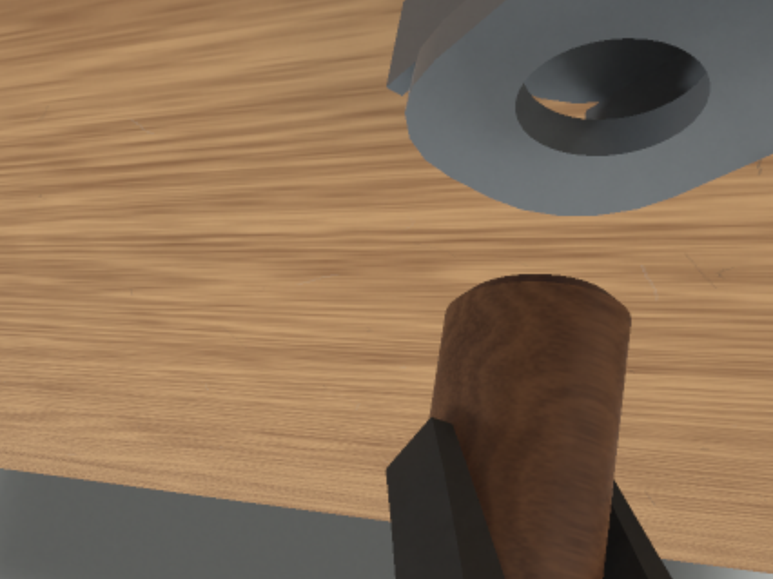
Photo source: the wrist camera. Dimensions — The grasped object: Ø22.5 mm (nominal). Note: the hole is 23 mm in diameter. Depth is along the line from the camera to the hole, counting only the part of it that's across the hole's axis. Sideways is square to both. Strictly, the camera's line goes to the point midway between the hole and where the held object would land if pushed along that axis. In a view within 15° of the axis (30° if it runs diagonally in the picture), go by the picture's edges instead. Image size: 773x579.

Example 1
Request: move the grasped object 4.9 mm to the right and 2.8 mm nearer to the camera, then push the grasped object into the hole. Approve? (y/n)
Yes. It's already straight, so go ahead.
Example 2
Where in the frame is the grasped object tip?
[536, 306]
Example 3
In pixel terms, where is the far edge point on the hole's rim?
[597, 156]
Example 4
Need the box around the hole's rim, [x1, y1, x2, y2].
[515, 38, 710, 155]
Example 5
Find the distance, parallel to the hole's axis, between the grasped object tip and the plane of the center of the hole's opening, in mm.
28.1 mm
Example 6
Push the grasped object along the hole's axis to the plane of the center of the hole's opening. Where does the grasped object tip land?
[565, 117]
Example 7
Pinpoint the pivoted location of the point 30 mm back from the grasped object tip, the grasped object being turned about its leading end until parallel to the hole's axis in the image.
[501, 527]
